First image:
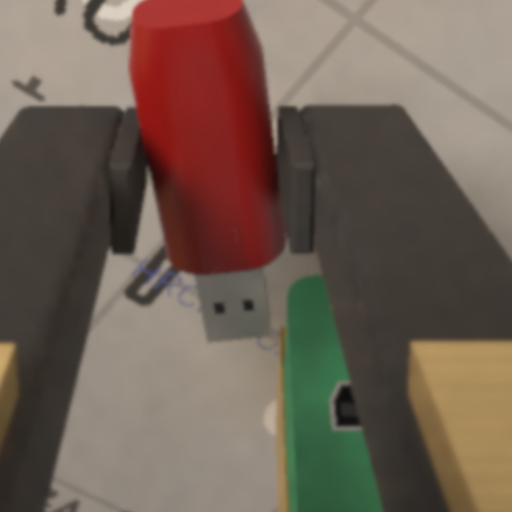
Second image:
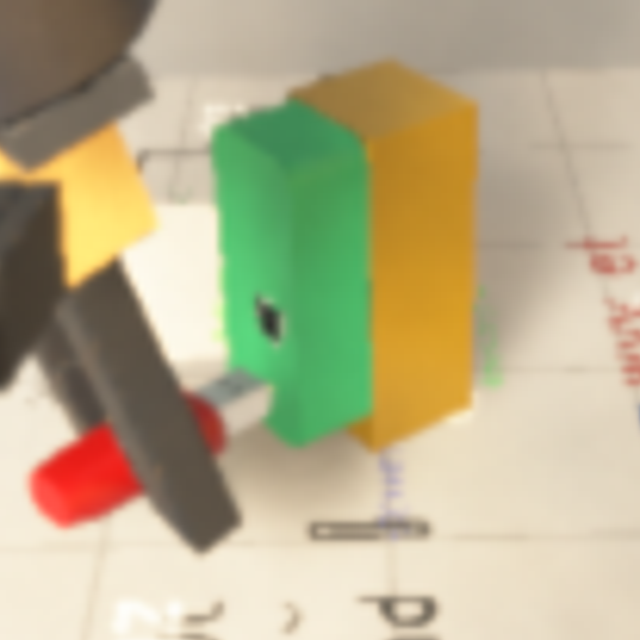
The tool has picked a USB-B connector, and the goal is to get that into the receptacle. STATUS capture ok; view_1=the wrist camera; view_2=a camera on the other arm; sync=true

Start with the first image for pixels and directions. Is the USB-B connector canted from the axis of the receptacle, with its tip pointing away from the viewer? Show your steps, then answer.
If it were straight, the USB-B connector would be seen about 48° from end-on
It's seen about 47° from end-on
Its back end leans 48 - 47 = 1° toward the viewer, so its tip points away from the viewer
=> yes
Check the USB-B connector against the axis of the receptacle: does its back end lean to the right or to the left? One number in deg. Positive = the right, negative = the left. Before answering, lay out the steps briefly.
Tip at (238, 320)
30 mm back along its center line: (205, 120)
If it were straight, that would be at (241, 115)
The difference has a component of 34.9 px to the left
At about 9.02 px/mm, that's 34.9 / 9.02 = 3.9 mm
Its back end leans asin(3.9 / 30) = 7° that way, so its tip points to the right
=> -7
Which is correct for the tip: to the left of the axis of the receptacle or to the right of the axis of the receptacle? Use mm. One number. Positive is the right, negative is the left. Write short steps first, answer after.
Tip at (238, 320), receptacle at (365, 405)
Gap along the axis ≈ 13.8 mm
Pushed straight in, it lands at (237, 398)
Its miss has a component of 127.6 px to the left
Scale that way ≈ 7.56 px/mm
Offset = 127.6 / 7.56 = 16.9 mm
=> -16.9
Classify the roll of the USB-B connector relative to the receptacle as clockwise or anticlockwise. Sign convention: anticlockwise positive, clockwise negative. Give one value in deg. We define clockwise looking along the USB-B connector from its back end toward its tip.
2
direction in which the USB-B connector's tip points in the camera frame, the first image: [0.14, 0.82, 0.55]
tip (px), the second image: (255, 391)
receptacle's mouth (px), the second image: (268, 320)
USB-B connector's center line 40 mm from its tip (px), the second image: (66, 490)
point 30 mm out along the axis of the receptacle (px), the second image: (128, 376)
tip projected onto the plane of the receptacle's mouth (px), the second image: (319, 364)
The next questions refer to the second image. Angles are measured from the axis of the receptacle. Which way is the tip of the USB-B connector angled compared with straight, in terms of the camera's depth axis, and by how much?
Away from the camera, 7°
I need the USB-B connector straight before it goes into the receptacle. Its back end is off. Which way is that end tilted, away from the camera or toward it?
Toward the camera.
